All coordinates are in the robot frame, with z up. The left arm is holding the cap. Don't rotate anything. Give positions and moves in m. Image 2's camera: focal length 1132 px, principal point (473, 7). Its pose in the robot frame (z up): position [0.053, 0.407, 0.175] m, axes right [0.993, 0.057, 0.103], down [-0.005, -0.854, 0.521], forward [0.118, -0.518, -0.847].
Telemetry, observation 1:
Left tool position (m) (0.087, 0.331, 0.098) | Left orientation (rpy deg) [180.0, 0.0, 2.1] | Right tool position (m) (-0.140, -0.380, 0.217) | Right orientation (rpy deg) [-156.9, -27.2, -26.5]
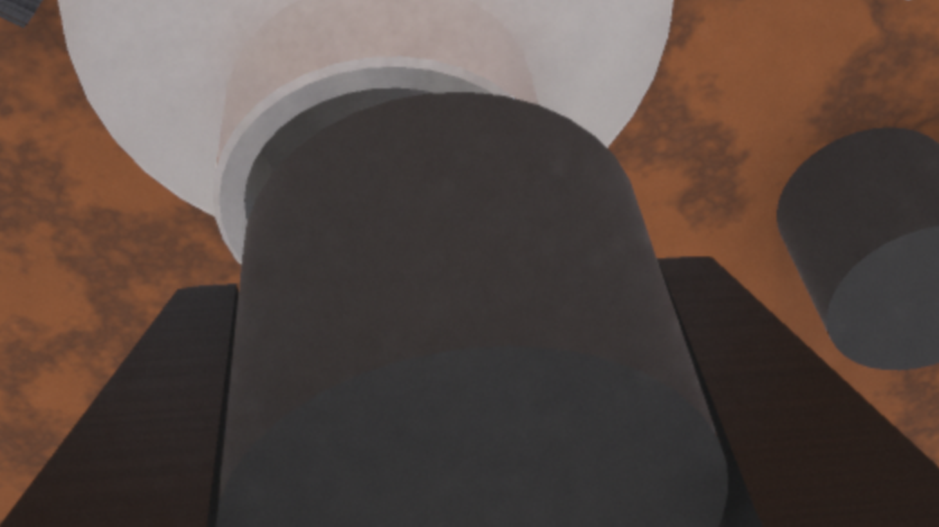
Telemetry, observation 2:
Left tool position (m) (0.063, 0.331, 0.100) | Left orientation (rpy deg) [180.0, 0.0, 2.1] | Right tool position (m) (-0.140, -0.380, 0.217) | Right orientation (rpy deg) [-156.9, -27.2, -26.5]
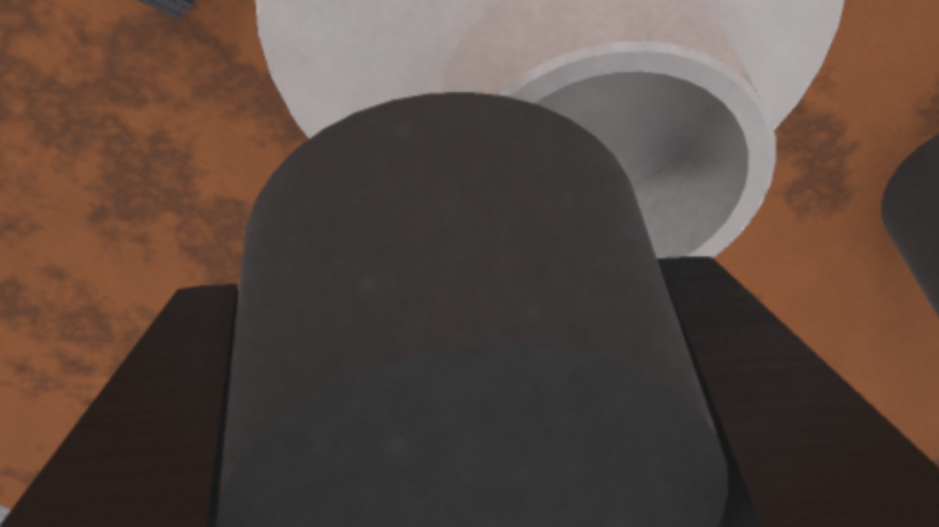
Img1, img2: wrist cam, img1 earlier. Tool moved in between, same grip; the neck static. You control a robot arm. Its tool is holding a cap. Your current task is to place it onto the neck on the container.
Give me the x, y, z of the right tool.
(-0.140, -0.380, 0.217)
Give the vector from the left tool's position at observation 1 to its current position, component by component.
(-0.024, 0.000, 0.002)
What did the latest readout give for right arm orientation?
[-156.9, -27.2, -26.5]
